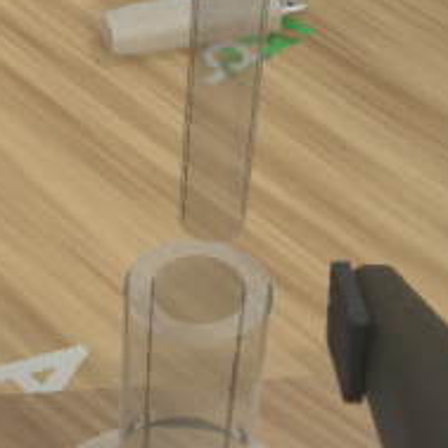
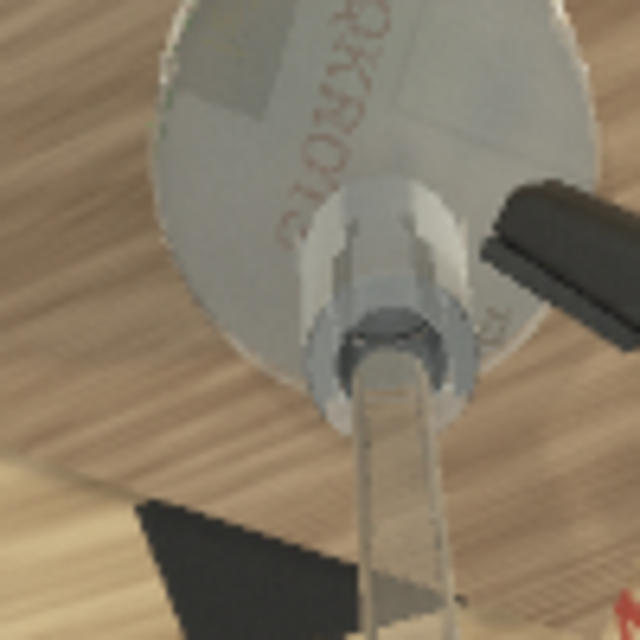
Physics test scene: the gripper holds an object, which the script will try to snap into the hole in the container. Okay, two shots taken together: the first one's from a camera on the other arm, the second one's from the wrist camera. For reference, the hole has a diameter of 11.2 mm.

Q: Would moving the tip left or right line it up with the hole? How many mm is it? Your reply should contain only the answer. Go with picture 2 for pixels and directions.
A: 0.4 mm right

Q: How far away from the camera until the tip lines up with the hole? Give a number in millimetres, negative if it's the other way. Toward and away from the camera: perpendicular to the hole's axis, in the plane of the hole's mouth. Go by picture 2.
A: +1.4
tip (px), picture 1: [212, 218]
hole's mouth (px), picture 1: [198, 289]
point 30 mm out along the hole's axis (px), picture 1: [214, 86]
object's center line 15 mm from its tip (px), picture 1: [221, 115]
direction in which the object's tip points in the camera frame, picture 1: [0.00, 0.68, 0.73]
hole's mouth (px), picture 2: [391, 364]
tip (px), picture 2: [390, 389]
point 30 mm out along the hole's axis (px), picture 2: [402, 488]
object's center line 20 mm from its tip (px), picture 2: [397, 475]
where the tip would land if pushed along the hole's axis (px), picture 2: [387, 350]
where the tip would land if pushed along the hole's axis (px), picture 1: [206, 282]

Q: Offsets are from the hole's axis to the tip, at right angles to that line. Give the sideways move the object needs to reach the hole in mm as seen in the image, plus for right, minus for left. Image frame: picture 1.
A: -0.9 mm

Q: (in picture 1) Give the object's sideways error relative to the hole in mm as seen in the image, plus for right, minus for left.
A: +0.9 mm

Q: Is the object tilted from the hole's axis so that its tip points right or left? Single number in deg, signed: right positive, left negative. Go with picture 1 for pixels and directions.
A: 0
